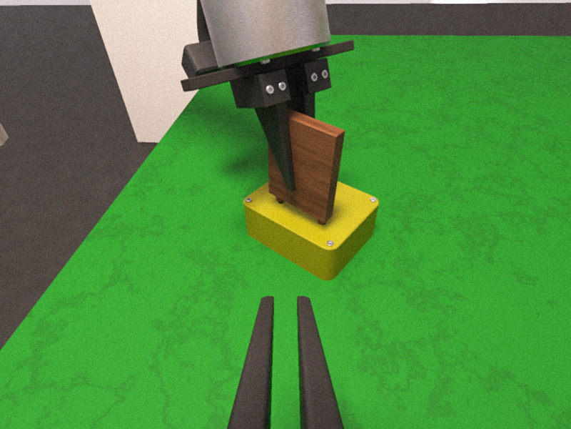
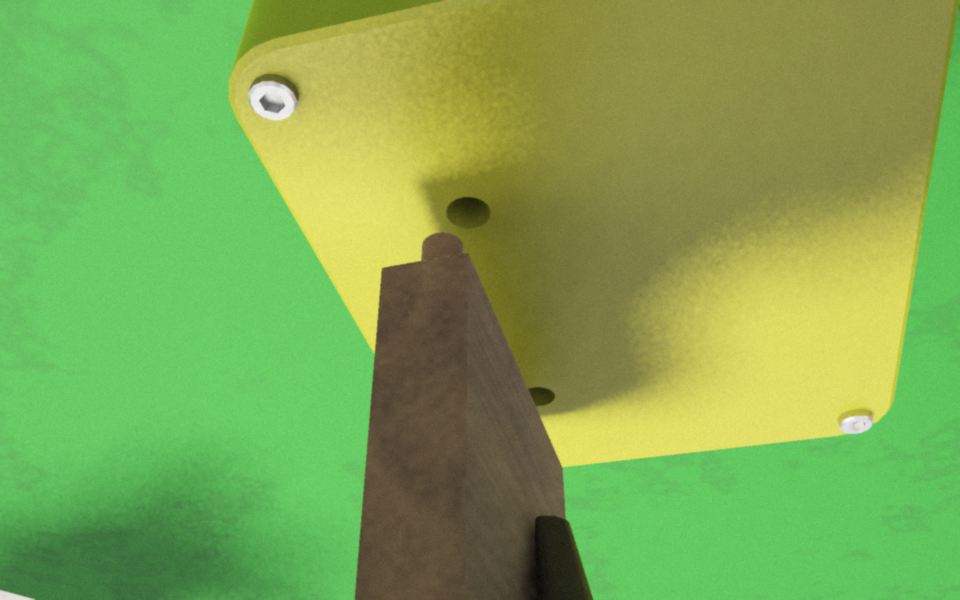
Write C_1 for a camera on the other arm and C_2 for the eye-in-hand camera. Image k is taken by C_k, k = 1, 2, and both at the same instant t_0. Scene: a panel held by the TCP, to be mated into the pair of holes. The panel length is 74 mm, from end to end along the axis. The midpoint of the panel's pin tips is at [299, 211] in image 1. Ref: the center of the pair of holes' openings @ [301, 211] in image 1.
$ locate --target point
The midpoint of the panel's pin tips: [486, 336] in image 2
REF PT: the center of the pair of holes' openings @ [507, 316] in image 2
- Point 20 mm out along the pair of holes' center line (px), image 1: [301, 190]
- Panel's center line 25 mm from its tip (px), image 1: [300, 184]
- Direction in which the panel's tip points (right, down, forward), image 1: [-0.02, 0.73, 0.68]
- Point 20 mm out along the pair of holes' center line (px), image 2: [508, 452]
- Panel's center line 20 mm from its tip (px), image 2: [487, 480]
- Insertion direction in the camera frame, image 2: [0.01, -0.77, 0.63]
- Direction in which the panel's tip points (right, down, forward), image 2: [0.00, -0.80, 0.59]
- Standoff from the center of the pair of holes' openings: 2.6 mm
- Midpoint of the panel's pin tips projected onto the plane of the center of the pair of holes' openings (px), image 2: [487, 320]
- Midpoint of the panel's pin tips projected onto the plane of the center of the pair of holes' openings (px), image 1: [299, 213]
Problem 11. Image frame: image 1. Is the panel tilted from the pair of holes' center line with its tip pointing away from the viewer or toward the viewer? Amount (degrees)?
2 degrees away
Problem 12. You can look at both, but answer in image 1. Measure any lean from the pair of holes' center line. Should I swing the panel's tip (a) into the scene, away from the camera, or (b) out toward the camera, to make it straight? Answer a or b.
b
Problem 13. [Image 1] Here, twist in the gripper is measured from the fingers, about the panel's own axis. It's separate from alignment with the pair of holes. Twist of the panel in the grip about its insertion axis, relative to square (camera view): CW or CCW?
CCW
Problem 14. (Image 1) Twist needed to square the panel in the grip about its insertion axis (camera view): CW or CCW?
CW
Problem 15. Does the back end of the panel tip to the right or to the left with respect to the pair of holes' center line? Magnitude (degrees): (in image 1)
2 degrees right
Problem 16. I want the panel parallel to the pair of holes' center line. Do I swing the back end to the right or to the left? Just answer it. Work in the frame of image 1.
Left
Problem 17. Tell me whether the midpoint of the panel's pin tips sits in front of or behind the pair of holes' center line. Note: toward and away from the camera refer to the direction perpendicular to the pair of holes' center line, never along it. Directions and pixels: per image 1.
In front
